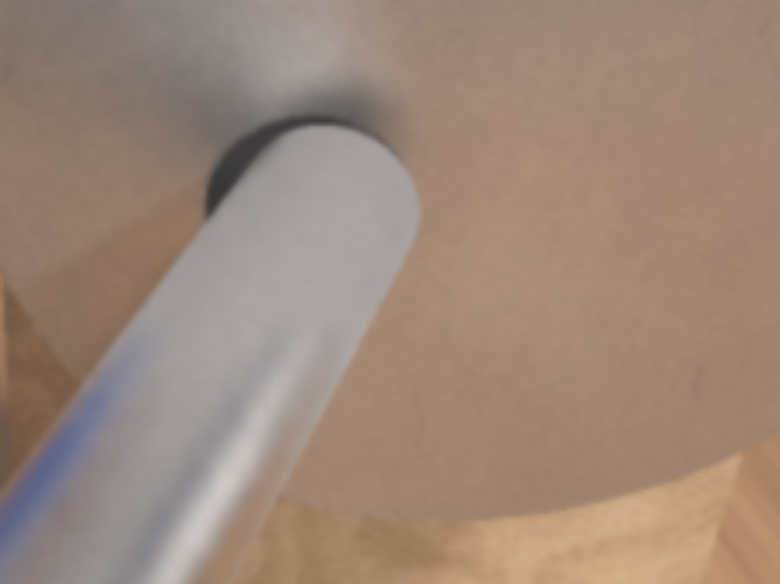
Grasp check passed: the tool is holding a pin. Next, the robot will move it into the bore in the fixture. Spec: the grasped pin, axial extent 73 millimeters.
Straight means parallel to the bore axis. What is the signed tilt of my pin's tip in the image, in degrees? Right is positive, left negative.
20°
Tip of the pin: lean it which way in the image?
Left
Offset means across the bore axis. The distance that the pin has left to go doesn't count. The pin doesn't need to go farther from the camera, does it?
Yes, it does.
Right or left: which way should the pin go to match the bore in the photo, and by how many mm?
Left, 2.0 mm
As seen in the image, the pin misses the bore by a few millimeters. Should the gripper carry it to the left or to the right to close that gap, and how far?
To the left, 2.0 mm
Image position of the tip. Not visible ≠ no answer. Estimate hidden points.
(329, 206)
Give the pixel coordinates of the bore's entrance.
(302, 209)
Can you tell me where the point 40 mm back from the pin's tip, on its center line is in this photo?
(128, 518)
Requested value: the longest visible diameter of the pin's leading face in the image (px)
178 px
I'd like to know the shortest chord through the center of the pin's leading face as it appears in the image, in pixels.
153 px
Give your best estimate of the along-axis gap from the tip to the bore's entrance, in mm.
3.7 mm
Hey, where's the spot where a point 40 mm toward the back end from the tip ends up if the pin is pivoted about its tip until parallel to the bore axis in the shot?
(396, 567)
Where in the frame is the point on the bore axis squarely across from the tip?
(306, 232)
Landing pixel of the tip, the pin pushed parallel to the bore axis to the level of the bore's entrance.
(325, 183)
